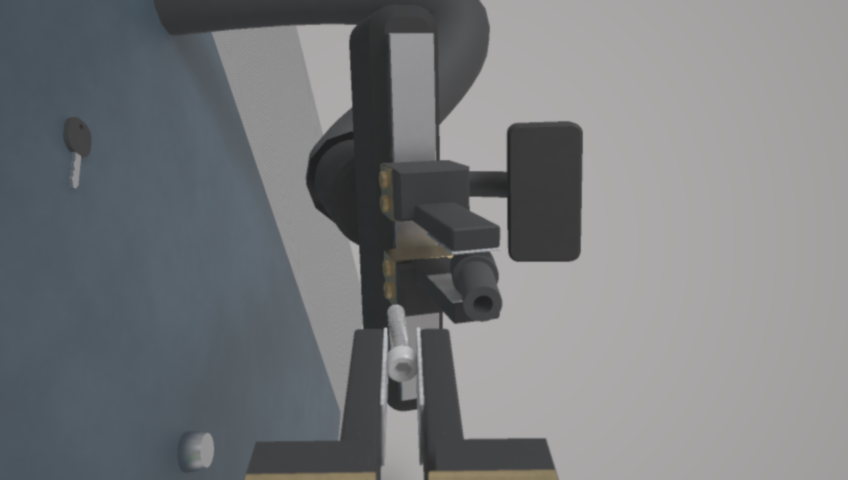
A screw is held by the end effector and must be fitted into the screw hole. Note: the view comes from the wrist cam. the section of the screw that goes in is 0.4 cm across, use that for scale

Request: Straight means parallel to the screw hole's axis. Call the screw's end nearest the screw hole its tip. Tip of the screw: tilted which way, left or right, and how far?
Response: 4° to the left
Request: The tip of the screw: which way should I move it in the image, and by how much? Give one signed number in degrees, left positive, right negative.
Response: -4°
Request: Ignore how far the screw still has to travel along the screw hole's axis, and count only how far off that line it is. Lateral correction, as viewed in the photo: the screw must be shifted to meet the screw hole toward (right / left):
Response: Right
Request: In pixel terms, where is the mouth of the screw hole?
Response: (483, 304)
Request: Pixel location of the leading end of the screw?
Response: (395, 311)
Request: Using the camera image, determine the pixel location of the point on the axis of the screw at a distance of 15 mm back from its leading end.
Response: (399, 344)
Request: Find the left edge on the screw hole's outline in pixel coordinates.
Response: (473, 305)
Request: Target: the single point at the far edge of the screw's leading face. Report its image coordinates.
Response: (397, 319)
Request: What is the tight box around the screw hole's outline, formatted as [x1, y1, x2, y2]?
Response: [473, 295, 493, 313]
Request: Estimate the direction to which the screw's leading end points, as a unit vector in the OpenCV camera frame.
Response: [-0.10, -0.35, 0.93]
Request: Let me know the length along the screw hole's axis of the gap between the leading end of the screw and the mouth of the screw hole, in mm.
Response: 2.9
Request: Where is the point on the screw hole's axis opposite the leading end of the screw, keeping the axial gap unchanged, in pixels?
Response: (484, 310)
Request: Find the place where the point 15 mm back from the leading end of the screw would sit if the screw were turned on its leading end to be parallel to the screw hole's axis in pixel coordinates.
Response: (395, 344)
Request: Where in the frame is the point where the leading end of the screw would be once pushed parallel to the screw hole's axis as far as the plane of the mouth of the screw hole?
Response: (396, 306)
